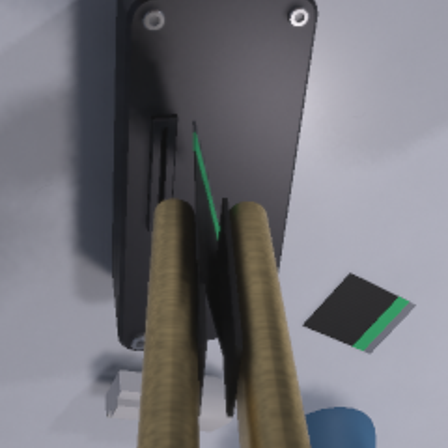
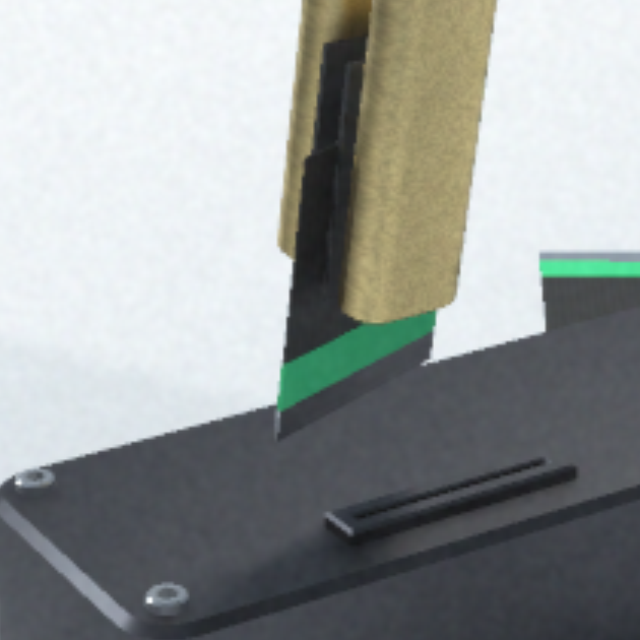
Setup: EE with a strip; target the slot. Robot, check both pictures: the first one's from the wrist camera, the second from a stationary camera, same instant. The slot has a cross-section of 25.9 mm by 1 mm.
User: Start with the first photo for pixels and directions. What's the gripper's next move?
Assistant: Swing the strip's back end 11 deg right and 3 deg away from the camera, pivoting on its leading end. Turn it 16 deg clockwise, as seen from its back end. Shift the strip 9.4 mm left and 6.0 mm away from the camera. Then push it straight in.
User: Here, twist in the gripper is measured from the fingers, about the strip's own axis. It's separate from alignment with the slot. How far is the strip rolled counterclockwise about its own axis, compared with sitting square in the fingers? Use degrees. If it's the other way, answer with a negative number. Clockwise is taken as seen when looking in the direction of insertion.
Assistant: 16
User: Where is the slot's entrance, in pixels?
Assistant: (162, 177)
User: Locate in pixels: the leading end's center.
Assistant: (206, 172)
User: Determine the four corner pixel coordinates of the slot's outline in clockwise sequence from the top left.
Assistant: (162, 129), (167, 128), (162, 222), (157, 222)
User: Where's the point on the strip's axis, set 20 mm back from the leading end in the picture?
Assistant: (210, 245)
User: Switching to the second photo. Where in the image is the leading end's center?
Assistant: (354, 398)
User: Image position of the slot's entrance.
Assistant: (453, 487)
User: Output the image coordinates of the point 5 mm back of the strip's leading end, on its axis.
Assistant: (358, 360)
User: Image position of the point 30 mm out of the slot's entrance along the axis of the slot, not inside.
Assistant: (454, 237)
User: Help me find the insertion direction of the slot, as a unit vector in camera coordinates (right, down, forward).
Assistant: [0.02, 0.96, 0.28]
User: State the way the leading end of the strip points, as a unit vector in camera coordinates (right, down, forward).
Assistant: [-0.08, 0.90, 0.43]
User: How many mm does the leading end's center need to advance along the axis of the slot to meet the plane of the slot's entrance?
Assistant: 10.1 mm
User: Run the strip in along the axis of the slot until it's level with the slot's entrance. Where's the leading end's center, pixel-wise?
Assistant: (354, 480)
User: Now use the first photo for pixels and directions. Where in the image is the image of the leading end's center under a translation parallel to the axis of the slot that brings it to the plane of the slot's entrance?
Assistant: (196, 143)
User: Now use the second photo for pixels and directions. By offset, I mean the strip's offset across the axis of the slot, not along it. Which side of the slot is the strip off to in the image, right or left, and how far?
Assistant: Left, 11.1 mm
